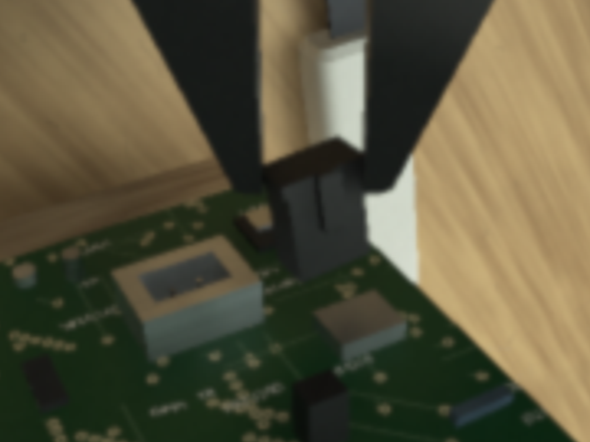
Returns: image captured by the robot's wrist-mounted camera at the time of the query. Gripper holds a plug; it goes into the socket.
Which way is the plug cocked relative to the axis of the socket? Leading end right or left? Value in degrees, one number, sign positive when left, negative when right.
-6
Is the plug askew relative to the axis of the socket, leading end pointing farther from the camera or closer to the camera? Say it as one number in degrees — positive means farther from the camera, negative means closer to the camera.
-1
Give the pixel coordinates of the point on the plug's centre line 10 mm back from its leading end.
(316, 199)
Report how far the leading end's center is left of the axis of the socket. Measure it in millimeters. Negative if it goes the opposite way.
-20.2
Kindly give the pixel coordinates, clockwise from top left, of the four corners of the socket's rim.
(137, 275), (212, 250), (233, 276), (155, 303)
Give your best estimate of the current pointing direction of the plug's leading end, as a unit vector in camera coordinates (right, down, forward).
[0.11, 0.75, 0.66]
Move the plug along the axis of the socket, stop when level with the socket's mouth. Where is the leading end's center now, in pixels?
(324, 272)
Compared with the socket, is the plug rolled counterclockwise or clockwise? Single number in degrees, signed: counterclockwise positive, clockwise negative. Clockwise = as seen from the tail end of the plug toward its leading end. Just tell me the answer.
2
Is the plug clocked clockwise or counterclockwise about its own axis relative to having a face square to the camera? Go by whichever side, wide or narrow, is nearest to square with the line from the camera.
Counterclockwise
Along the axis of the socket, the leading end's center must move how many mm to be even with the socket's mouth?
2.6 mm
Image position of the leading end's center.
(324, 258)
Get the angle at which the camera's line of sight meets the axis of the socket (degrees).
53
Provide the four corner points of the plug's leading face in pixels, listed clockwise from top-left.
(278, 262), (345, 233), (370, 253), (301, 284)
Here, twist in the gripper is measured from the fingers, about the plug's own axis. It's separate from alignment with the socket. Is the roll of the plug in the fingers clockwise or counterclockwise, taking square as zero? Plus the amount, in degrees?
30 degrees counterclockwise
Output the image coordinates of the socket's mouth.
(184, 276)
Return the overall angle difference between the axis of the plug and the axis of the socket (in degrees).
6
